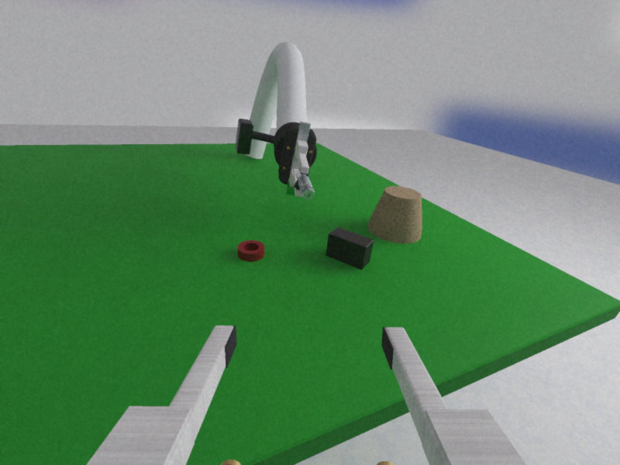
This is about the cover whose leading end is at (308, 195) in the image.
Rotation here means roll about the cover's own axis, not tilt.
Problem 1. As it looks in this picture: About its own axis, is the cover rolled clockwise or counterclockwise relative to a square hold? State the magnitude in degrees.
Clockwise, 18 deg
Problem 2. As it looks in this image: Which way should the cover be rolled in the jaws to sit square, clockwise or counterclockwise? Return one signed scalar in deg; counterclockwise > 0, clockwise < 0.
+18
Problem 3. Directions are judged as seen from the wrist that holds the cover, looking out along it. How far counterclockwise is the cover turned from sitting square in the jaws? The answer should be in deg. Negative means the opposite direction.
+18
